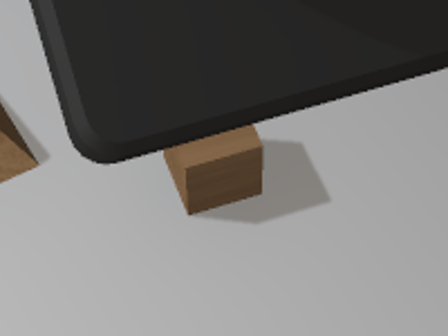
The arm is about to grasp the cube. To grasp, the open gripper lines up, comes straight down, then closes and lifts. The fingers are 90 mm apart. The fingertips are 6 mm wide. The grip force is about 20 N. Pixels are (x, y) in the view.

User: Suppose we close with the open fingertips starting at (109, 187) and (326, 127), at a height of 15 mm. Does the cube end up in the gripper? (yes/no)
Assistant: yes
